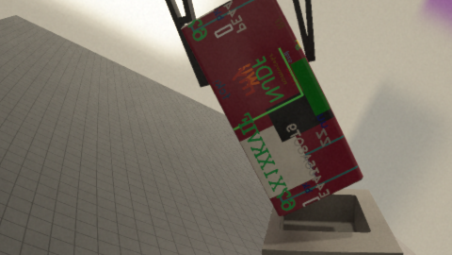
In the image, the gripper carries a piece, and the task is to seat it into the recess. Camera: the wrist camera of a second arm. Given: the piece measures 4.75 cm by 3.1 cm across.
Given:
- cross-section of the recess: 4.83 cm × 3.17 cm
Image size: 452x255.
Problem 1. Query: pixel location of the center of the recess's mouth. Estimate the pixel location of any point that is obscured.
[322, 210]
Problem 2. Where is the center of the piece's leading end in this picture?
[318, 178]
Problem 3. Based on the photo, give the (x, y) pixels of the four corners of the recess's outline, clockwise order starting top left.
[285, 192], [355, 194], [371, 232], [278, 229]
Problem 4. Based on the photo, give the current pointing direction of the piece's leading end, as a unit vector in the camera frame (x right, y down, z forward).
[0.46, 0.88, 0.14]
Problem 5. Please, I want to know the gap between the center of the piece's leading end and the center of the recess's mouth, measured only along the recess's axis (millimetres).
13.1 mm
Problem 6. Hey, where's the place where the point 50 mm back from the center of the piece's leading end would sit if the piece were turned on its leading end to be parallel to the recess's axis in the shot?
[322, 44]
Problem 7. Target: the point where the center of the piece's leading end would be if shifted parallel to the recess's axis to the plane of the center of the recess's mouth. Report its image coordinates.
[316, 212]
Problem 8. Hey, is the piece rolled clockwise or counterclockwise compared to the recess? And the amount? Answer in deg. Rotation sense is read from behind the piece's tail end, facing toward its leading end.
Counterclockwise, 1°
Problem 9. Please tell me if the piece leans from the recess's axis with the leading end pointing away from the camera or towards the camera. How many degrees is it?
Away, 5°
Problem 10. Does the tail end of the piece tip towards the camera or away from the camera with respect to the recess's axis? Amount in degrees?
Towards, 5°
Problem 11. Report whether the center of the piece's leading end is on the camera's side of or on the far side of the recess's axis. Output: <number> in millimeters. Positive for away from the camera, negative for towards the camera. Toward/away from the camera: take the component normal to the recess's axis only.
-2.7
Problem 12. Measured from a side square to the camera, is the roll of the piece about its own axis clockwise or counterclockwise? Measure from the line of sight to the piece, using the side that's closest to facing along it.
Clockwise
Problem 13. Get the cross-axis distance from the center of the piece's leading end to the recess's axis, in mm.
3.7 mm
